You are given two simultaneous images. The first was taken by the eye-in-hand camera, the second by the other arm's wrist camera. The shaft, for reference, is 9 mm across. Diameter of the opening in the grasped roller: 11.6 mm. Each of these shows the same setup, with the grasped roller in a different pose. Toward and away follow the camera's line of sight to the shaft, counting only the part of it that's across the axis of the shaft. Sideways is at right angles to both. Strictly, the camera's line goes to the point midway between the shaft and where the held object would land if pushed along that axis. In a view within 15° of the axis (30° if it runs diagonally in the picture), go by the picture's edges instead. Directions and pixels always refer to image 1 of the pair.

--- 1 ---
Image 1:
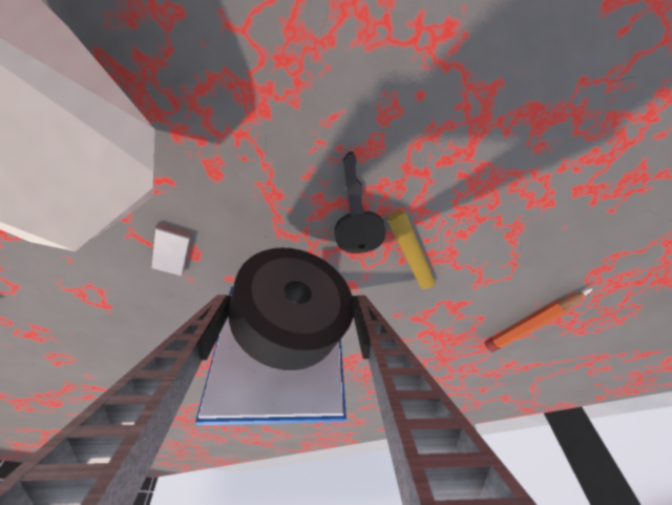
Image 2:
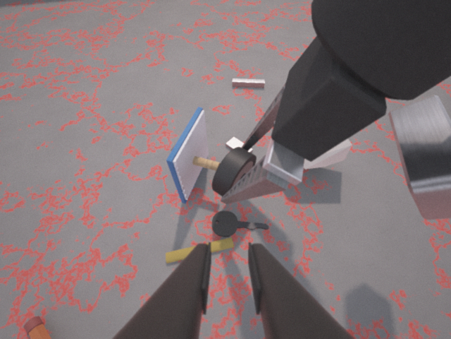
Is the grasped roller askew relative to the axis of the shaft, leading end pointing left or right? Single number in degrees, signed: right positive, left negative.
-18.1
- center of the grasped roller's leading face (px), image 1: (286, 315)
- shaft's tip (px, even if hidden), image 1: (281, 317)

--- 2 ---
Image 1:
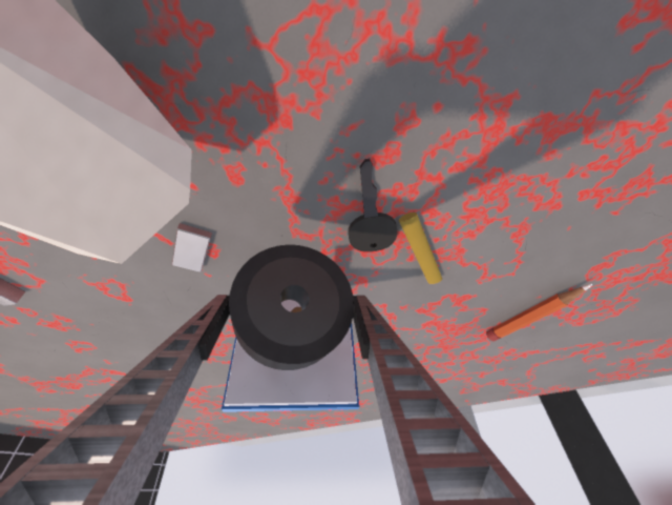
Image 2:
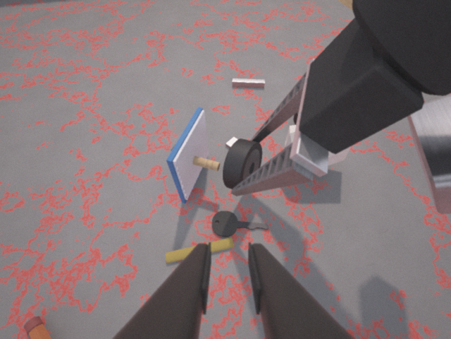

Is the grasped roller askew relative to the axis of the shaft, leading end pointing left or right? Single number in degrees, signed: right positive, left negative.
-8.8

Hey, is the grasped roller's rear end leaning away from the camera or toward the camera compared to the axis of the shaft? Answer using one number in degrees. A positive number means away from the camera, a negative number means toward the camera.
-13.3
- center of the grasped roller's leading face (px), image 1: (289, 312)
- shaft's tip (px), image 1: (299, 314)

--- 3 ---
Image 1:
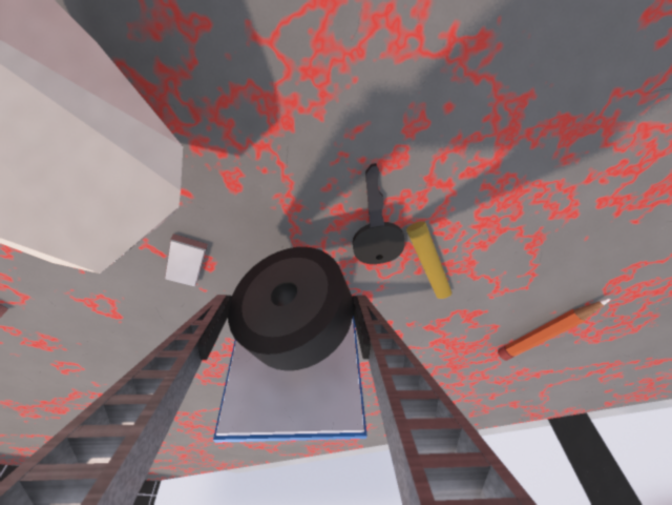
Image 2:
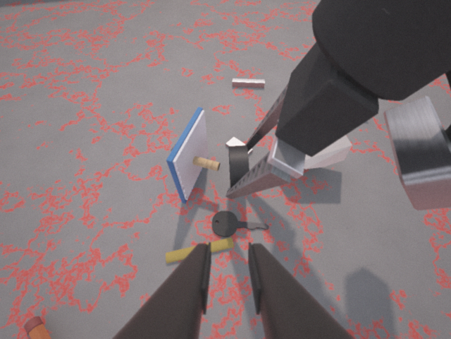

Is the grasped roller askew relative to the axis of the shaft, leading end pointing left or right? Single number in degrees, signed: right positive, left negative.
+19.6

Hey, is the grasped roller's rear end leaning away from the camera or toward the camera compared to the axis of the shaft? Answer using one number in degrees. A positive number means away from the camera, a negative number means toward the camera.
-1.4
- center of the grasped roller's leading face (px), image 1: (299, 314)
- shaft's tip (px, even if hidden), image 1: (300, 331)

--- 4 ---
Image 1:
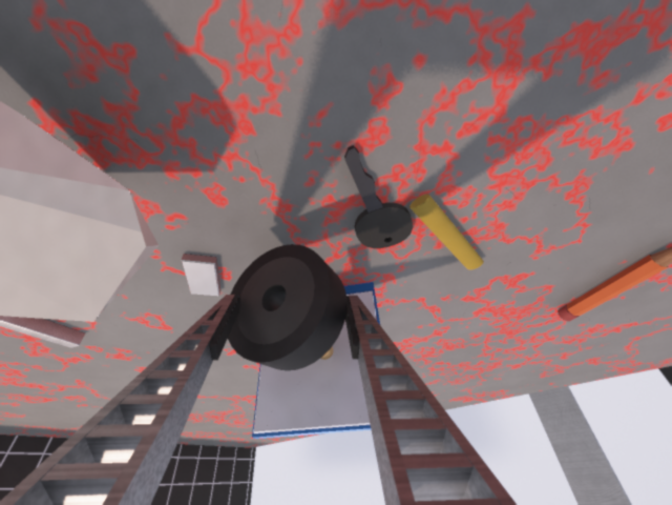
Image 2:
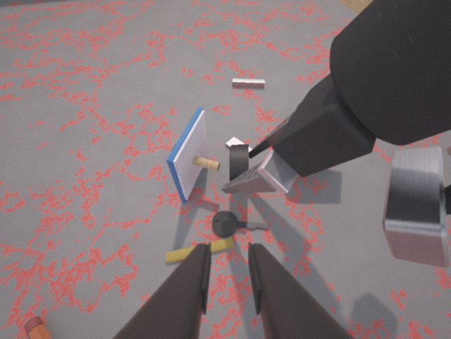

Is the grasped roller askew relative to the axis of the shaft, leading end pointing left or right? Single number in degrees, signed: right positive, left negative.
+15.3
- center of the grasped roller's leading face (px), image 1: (296, 312)
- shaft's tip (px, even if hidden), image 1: (313, 330)

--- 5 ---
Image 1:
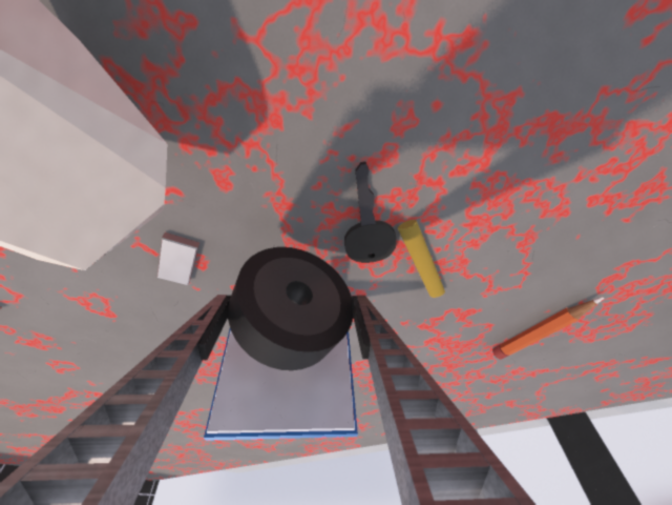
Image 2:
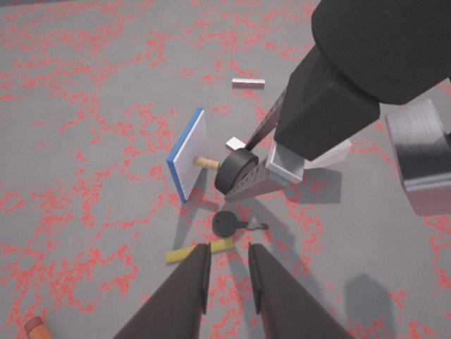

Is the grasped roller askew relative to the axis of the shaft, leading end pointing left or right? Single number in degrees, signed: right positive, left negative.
-21.6
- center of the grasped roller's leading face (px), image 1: (285, 315)
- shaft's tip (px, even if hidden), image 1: (291, 329)

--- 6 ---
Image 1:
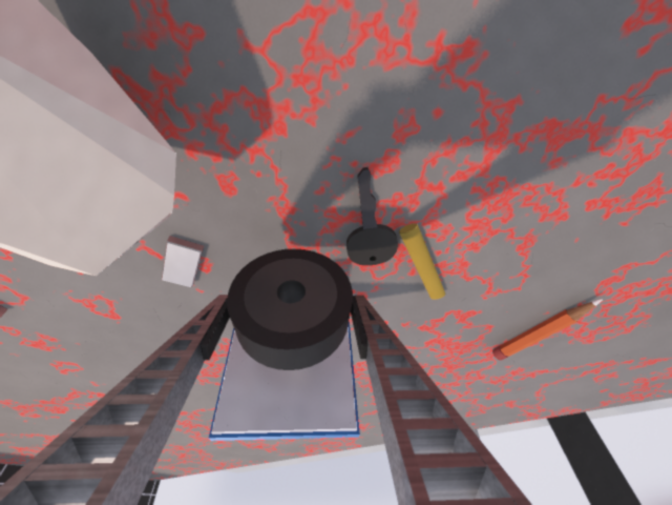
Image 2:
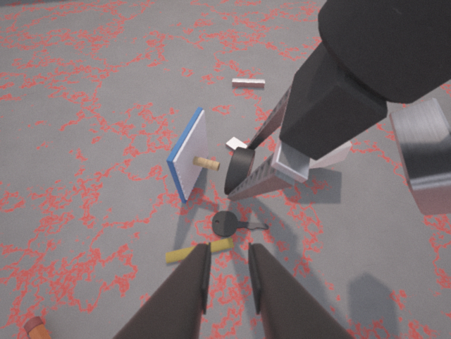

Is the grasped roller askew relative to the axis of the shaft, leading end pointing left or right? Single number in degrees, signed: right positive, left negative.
0.0

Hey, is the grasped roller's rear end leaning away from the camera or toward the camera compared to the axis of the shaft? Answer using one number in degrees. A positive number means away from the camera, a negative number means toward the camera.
0.0
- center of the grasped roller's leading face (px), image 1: (293, 315)
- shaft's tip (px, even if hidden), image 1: (294, 331)
